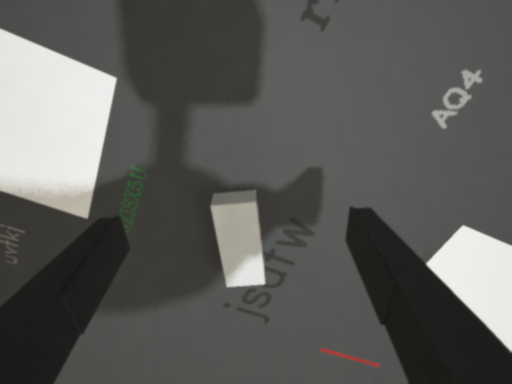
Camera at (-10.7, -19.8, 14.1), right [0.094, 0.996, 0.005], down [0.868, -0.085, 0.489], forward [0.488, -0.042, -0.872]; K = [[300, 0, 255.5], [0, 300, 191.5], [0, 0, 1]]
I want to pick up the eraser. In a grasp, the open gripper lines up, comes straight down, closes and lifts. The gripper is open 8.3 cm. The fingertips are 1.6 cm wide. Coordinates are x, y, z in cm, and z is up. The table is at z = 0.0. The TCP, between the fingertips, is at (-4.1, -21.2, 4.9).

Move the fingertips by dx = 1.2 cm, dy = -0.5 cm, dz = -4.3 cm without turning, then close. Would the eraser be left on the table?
No.

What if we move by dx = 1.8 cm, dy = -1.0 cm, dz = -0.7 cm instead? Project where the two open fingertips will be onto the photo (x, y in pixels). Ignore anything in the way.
(122, 258) and (317, 251)

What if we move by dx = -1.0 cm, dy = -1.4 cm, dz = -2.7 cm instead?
(110, 178) and (299, 170)

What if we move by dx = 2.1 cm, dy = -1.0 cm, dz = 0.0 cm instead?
(116, 274) and (319, 267)
